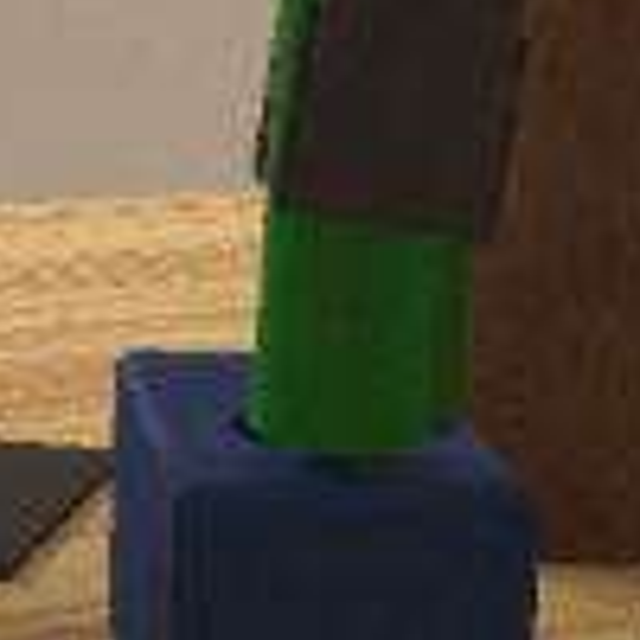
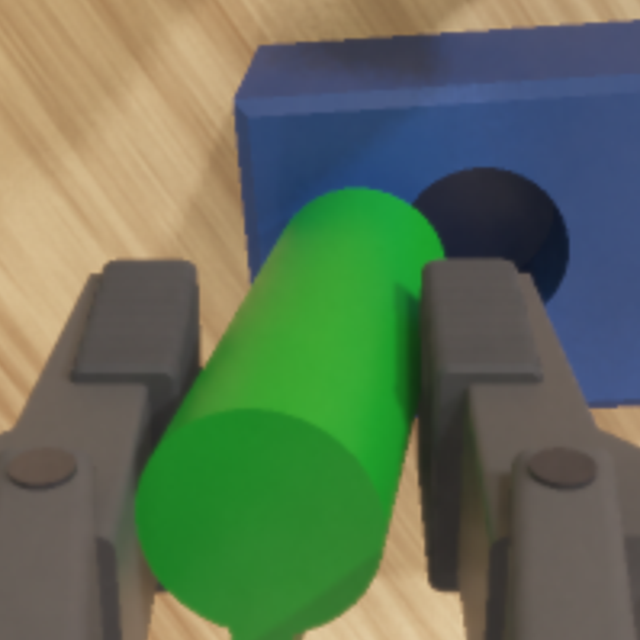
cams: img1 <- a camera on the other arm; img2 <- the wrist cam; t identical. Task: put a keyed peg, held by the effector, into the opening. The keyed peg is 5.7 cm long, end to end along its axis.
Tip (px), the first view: [337, 427]
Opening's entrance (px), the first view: [313, 430]
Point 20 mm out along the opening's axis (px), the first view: [322, 248]
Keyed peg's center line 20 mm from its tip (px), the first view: [351, 241]
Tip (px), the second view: [360, 271]
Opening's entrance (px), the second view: [482, 250]
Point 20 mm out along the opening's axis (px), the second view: [493, 314]
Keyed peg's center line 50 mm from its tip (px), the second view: [275, 484]
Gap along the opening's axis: 3 mm
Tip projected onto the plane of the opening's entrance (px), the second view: [360, 261]
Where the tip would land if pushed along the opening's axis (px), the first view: [336, 458]

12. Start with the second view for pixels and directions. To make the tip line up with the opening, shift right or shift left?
Right

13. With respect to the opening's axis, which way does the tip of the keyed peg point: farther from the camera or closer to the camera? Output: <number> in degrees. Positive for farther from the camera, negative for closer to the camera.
0

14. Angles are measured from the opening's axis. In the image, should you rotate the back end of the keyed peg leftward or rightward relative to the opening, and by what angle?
Rightward, 6°

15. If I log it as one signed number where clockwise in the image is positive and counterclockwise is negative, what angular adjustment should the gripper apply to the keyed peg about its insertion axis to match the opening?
-4°
